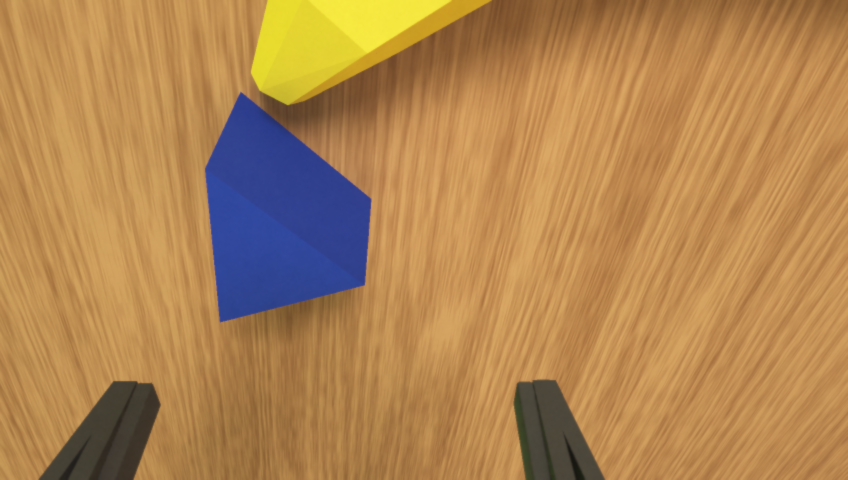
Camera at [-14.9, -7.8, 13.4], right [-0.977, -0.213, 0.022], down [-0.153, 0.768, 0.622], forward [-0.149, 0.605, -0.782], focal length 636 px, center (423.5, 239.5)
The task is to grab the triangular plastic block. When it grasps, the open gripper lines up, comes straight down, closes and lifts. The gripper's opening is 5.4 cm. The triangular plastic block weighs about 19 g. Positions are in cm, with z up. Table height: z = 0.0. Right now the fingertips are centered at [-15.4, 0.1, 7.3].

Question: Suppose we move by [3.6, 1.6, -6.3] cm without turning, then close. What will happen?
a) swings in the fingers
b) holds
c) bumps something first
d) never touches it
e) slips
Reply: c
